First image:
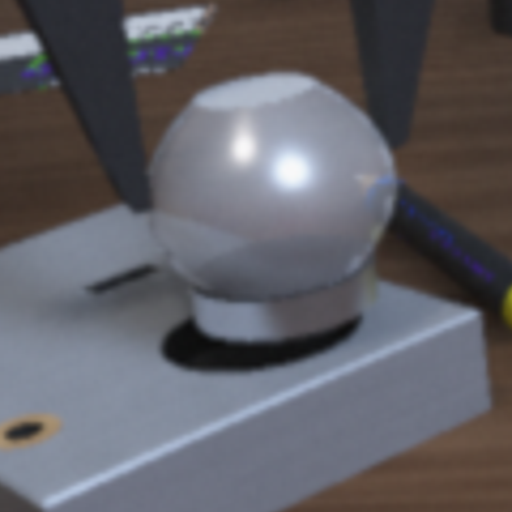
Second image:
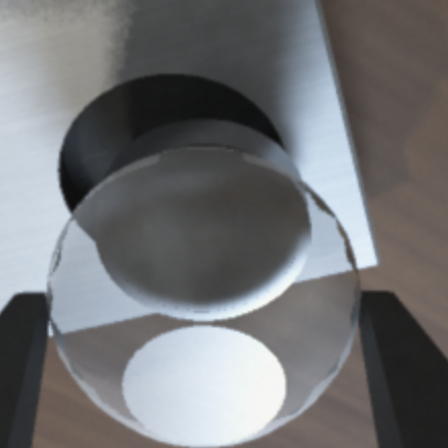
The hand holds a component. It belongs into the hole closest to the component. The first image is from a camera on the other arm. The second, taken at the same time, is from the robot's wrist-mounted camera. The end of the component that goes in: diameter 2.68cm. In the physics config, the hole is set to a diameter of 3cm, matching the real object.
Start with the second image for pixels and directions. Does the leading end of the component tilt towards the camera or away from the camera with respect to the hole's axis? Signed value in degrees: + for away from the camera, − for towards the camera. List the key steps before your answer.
Leading end at (202, 193)
30 mm back along its center line: (203, 350)
If it were straight, that would be at (203, 350)
The difference has a component of 0.0 px away from the camera
At about 7.04 px/mm, that's 0.0 / 7.04 = 0.0 mm
Its back end leans asin(0.0 / 30) = 0° that way
So: 0
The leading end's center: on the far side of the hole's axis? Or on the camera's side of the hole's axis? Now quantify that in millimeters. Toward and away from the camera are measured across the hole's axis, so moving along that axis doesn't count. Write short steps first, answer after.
The second image: leading end at (202, 193), hole at (172, 177)
The first image: leading end at (291, 328), hole at (260, 330)
Let g be the gap along the axis, d the offset away from the second image's camera, and s the offset to the right in the second image
s ≈ 3.9 mm
In the second image it looks 2.0 mm out along the axis: 0.54 g + 0.84 d - 0.02 s = 2.0
In the first image it looks -0.3 mm out along the axis: 0.93 g - 0.35 d + 0.09 s = -0.3
Solving: g = 0.2 mm, d = 2.4 mm
So: 2.4 mm to the far side
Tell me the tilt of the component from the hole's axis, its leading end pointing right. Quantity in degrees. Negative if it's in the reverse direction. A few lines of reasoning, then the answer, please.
Leading end at (202, 193)
30 mm back along its center line: (203, 350)
If it were straight, that would be at (203, 350)
The difference has a component of 0.0 px right
At about 9.37 px/mm, that's 0.0 / 9.37 = 0.0 mm
Its back end leans asin(0.0 / 30) = 0° that way
So: 0
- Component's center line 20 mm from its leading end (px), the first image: (270, 197)
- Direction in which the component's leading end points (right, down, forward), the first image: [0.09, 0.87, 0.49]
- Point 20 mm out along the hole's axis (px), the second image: (169, 272)
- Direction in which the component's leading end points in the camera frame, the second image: [0.02, -0.56, 0.83]
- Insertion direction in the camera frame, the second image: [0.02, -0.56, 0.83]
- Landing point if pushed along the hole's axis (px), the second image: (202, 192)
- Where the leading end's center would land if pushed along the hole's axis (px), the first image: (291, 329)
